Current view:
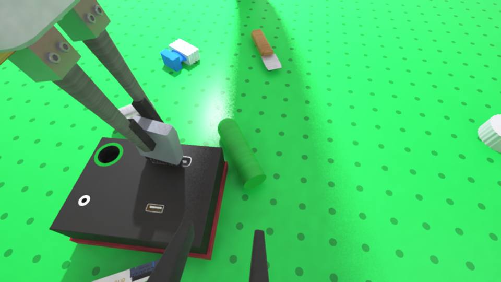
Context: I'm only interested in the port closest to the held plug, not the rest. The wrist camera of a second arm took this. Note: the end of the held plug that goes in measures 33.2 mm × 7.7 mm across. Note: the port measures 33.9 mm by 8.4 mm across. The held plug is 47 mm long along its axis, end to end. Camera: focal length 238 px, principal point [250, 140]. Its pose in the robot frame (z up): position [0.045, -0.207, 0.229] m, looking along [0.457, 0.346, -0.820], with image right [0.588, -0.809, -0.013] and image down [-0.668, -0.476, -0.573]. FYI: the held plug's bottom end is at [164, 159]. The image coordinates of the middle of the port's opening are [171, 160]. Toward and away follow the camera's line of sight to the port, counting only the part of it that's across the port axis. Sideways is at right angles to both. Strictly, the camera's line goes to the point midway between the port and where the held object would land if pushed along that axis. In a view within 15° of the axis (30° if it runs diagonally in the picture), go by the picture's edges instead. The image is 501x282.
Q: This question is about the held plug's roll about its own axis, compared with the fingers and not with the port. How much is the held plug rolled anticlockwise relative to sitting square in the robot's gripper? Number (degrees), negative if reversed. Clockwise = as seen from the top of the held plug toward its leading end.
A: -9
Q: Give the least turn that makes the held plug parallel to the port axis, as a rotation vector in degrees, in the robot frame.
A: [-3, -4, 0]
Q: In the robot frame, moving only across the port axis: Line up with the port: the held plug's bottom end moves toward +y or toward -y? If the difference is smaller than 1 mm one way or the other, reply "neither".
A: -y
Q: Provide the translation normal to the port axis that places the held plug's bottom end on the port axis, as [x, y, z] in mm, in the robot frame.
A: [3.9, -4.6, 0.0]
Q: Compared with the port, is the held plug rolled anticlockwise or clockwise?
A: Clockwise
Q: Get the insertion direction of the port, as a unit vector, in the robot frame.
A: [0.00, 0.00, -1.00]
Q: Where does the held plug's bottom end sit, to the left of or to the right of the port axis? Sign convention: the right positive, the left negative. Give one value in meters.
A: -0.005
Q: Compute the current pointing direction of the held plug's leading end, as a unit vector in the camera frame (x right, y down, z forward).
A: [-0.07, 0.60, 0.80]
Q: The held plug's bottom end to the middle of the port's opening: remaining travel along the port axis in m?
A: 0.001 m
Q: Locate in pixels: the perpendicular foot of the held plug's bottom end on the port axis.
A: [171, 159]
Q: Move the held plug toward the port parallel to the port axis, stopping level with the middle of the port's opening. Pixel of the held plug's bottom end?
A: [164, 160]
